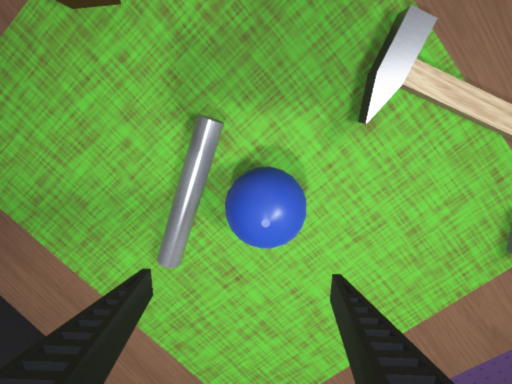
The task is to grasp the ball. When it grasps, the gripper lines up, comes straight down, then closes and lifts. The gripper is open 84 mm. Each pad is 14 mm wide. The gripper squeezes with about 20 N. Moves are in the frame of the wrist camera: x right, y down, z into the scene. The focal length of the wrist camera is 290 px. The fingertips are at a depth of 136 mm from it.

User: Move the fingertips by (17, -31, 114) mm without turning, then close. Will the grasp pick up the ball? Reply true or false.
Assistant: true

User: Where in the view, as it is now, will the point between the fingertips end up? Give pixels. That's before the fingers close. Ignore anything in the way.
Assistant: (266, 206)

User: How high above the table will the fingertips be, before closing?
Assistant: 36 mm
